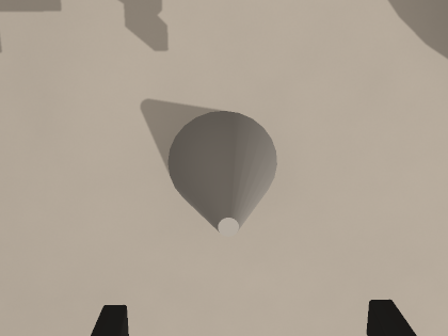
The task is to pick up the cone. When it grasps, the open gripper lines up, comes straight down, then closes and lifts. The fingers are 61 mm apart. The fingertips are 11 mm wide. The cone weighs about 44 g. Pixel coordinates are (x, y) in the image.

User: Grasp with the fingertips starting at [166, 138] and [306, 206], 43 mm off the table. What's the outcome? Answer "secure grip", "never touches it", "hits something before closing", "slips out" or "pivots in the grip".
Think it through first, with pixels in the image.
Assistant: Way in: clear.
The fingers overlap it by 9 mm from their tips.
They meet a corner or a slope.
That's too steep for friction to hold.
Answer: slips out
